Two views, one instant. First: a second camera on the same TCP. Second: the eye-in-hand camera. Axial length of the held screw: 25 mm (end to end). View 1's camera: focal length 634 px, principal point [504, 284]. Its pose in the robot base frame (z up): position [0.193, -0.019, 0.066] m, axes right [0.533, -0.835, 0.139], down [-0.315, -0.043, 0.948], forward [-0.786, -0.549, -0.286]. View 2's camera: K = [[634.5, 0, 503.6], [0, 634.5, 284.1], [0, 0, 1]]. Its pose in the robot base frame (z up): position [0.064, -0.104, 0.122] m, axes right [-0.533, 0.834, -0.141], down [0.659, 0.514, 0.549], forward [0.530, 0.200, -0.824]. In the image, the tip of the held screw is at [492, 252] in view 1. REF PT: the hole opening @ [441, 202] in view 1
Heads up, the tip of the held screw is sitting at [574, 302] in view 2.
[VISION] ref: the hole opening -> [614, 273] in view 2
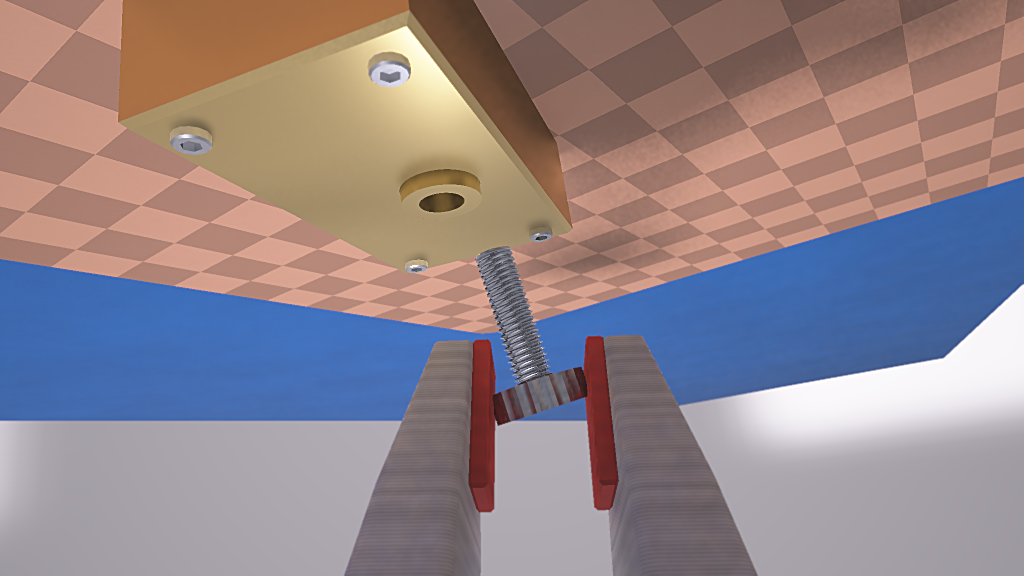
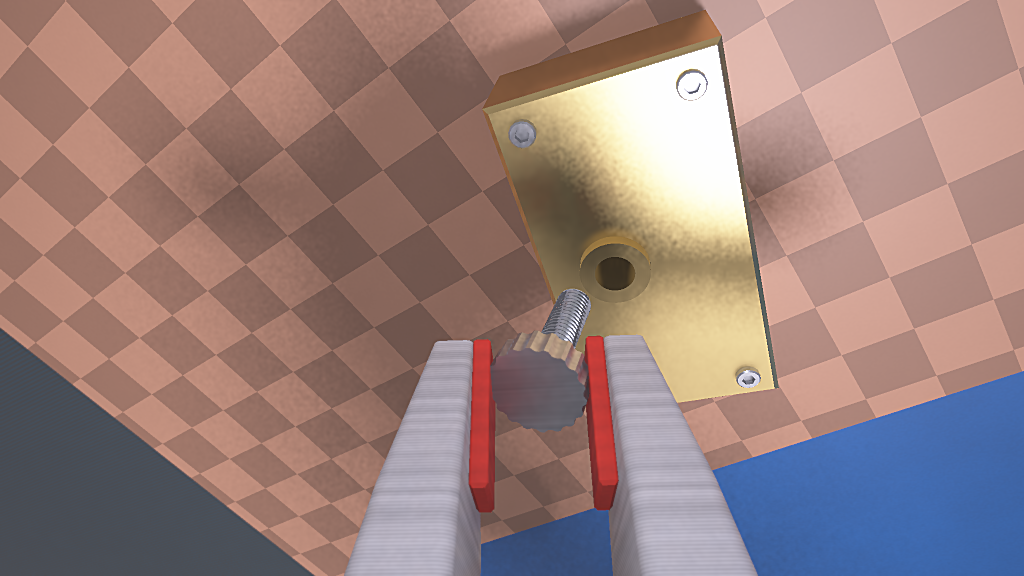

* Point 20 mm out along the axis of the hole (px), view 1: [456, 324]
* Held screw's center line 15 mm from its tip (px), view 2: [553, 351]
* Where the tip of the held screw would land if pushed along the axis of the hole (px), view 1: [484, 196]
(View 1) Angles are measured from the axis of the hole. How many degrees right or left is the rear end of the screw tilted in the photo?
10° right.
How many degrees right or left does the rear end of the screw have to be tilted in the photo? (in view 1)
10° left.
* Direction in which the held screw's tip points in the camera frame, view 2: [0.31, -0.47, 0.83]
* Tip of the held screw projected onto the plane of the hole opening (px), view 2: [577, 272]
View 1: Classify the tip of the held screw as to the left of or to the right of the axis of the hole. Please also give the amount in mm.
6.8 mm right
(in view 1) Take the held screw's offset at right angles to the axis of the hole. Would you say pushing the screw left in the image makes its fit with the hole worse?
No
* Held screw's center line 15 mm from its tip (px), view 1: [523, 345]
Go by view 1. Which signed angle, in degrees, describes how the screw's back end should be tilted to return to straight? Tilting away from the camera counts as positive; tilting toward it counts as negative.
-4°
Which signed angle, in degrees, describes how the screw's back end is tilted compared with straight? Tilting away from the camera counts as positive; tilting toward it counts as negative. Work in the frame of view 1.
+4°
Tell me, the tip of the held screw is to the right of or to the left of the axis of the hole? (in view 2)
Left
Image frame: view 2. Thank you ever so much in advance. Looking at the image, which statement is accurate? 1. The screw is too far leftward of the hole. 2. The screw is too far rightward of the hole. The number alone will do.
1
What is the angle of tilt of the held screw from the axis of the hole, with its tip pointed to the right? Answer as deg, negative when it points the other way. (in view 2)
10
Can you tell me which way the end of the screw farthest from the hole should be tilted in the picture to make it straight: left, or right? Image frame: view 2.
Right
